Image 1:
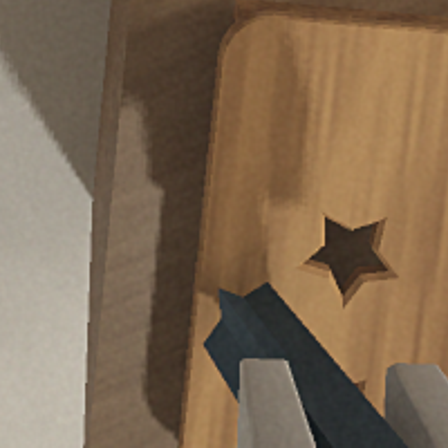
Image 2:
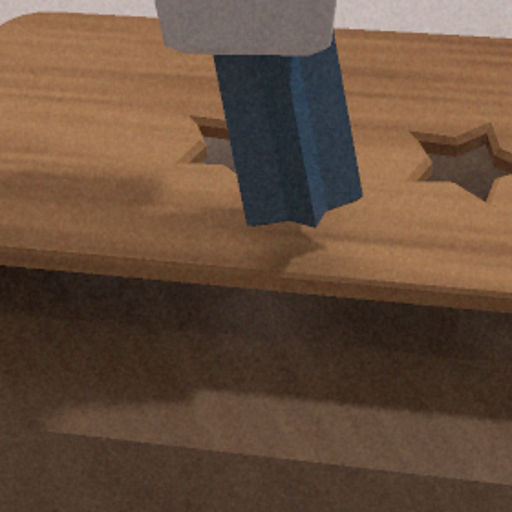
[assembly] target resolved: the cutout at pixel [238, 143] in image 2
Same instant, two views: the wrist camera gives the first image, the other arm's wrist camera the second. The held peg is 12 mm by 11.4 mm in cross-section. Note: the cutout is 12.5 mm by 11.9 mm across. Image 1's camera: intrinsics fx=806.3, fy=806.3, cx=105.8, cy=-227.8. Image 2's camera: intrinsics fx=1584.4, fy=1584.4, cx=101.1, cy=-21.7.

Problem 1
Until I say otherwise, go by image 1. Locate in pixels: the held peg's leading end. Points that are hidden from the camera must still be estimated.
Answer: [242, 321]
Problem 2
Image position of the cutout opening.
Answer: [348, 257]
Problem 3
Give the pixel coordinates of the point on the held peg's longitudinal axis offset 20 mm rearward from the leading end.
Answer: [311, 417]
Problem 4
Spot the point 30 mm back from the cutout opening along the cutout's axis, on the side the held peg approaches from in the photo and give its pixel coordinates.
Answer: [432, 447]
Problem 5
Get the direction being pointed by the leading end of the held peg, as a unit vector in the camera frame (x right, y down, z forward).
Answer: [-0.24, 0.10, 0.97]
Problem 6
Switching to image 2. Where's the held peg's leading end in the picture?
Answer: [301, 207]
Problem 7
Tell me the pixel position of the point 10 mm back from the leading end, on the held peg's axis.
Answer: [283, 115]
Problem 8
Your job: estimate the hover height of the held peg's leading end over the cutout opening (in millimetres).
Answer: 3.6 mm
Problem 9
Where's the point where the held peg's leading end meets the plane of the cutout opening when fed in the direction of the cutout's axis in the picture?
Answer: [300, 235]
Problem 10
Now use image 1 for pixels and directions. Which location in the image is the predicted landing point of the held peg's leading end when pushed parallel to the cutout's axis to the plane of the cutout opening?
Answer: [238, 303]
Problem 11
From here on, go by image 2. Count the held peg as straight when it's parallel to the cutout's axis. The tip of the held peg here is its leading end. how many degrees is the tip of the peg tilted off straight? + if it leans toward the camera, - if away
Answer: +14°
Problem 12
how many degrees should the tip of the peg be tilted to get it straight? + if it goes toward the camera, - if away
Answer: -14°
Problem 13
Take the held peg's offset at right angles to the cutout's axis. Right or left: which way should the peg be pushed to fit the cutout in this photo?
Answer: It should be pushed to the left.
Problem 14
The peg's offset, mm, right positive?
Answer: 6.4 mm
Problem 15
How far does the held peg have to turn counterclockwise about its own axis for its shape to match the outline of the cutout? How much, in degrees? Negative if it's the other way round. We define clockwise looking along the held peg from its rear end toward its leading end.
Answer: -3
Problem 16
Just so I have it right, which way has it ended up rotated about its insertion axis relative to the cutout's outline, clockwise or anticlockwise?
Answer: Anticlockwise
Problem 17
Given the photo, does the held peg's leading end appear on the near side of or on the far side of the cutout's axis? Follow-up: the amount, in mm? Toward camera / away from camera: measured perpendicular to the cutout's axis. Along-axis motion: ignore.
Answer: Near side, 16.0 mm
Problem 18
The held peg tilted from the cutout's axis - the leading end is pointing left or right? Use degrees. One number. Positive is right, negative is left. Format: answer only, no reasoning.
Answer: 10
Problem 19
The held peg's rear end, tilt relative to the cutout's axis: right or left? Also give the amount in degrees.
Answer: Left, 10°
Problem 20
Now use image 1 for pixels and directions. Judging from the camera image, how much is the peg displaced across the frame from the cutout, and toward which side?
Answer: 17.2 mm toward the left
